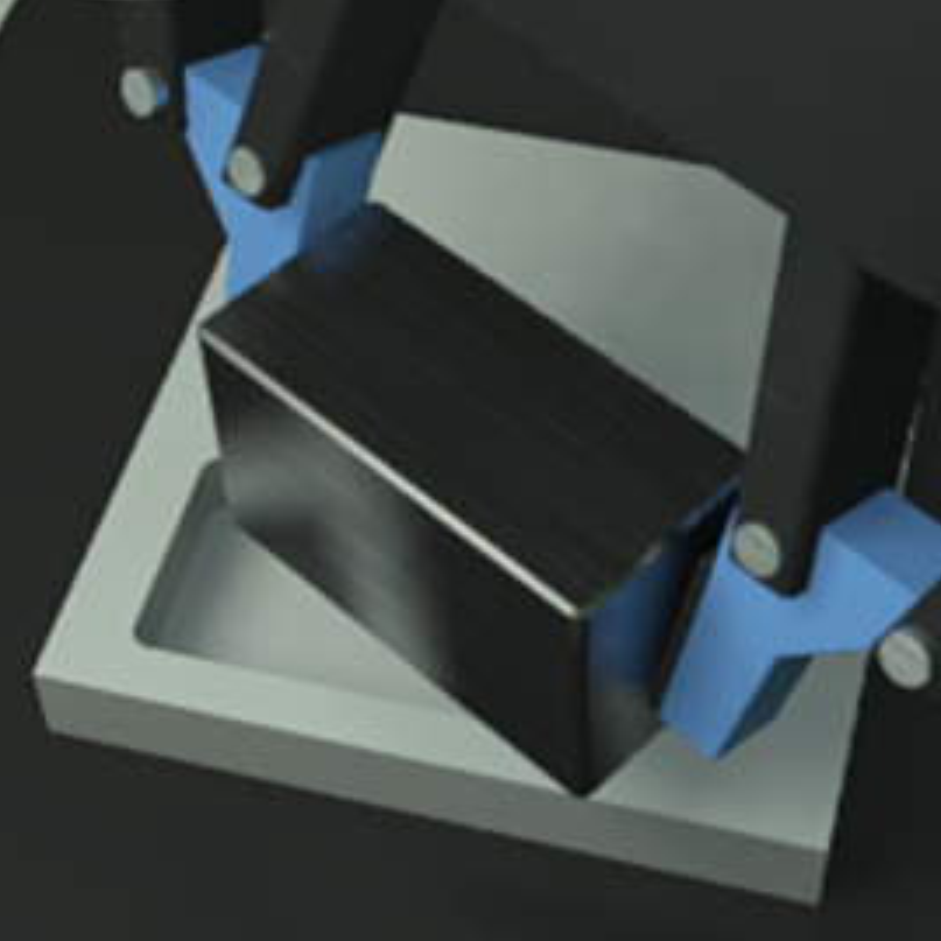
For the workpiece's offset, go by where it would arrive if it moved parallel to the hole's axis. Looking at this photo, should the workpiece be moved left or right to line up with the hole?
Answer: It should be moved left.
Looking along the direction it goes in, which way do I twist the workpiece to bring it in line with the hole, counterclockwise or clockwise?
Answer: Twist it 29° counterclockwise.
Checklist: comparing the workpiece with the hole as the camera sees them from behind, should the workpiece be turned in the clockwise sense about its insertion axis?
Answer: No
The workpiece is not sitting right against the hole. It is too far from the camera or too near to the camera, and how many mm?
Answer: Too near to the camera, by 6.4 mm.
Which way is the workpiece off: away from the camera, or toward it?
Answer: toward
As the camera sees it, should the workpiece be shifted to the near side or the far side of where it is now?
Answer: the far side
